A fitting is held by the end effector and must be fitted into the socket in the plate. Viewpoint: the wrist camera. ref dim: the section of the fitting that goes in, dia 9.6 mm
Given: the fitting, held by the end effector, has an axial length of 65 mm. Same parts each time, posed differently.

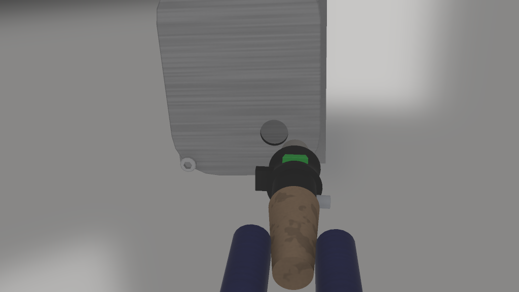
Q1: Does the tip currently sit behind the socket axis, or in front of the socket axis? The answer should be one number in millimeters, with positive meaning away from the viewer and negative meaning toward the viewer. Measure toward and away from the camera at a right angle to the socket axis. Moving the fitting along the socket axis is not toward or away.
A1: 2
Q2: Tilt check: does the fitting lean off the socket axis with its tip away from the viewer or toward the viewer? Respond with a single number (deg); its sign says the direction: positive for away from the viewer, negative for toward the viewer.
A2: 0

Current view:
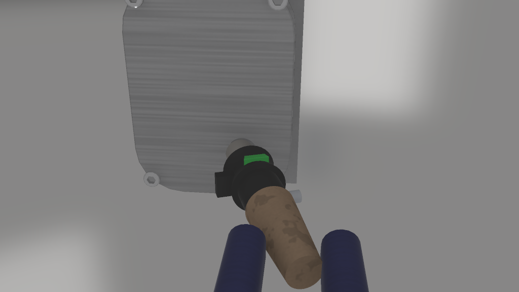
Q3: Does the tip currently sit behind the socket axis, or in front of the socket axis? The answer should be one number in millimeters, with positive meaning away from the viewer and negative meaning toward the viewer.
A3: -1

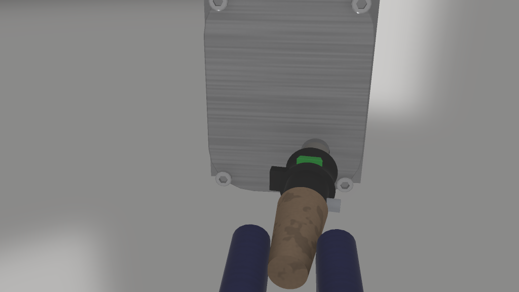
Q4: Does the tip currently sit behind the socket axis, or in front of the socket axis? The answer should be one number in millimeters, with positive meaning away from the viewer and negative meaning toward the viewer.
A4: -2
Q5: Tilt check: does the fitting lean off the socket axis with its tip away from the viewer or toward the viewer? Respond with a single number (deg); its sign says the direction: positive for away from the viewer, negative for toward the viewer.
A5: 1

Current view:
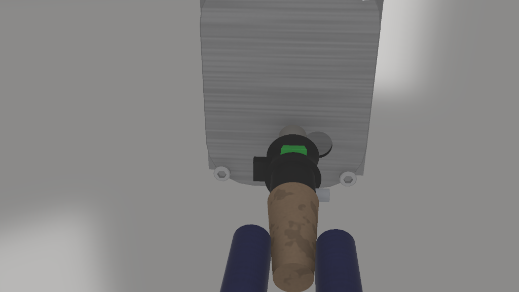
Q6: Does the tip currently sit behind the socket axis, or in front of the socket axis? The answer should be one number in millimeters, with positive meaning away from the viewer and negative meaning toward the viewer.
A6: -4
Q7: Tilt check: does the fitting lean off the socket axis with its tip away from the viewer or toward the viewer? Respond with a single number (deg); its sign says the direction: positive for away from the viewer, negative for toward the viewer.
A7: -4

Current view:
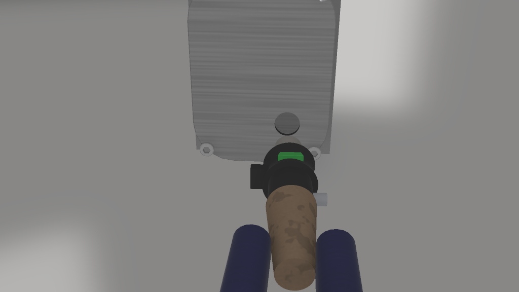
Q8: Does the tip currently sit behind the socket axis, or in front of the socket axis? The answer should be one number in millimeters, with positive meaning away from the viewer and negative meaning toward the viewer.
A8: -3
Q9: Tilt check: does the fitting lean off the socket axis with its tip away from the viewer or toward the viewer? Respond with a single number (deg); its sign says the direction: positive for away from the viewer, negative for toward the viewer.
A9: -1

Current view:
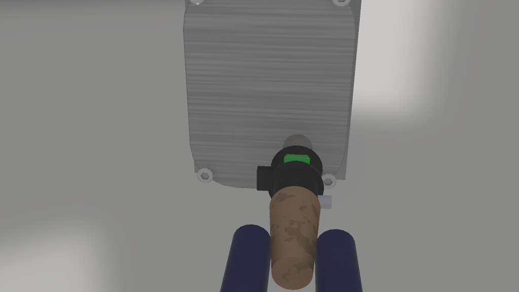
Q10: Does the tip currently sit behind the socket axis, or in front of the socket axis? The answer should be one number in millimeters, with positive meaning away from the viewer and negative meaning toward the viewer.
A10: 0
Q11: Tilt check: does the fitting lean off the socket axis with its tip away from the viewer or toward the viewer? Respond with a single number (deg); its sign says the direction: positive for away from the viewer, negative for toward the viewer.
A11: 0
